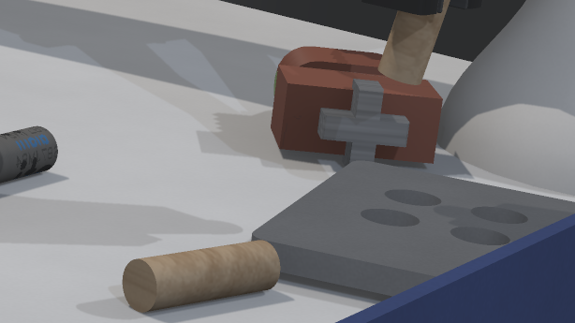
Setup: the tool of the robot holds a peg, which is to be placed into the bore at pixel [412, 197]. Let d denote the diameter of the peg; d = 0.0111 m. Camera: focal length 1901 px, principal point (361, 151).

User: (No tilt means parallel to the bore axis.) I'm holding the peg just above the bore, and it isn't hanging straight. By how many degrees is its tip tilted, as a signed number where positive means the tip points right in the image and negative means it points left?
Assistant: -11°

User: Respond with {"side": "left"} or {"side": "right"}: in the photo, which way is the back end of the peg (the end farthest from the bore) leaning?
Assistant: {"side": "right"}

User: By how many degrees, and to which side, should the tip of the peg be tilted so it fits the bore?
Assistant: 11° to the right

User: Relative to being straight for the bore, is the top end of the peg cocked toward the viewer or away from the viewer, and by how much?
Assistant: Toward the viewer, 3°

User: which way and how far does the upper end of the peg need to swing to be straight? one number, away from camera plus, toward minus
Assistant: +3°

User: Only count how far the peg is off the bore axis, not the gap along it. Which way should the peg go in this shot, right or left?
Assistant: It should go right.

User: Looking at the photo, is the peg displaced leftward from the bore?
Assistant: Yes

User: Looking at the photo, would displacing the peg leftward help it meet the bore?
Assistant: No

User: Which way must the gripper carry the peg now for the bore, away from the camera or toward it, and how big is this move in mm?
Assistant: Away from the camera, 5.9 mm.

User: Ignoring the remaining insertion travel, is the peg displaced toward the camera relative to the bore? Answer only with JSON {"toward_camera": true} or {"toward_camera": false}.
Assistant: {"toward_camera": true}

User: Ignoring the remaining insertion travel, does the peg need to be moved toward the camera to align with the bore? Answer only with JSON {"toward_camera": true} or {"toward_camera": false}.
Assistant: {"toward_camera": false}
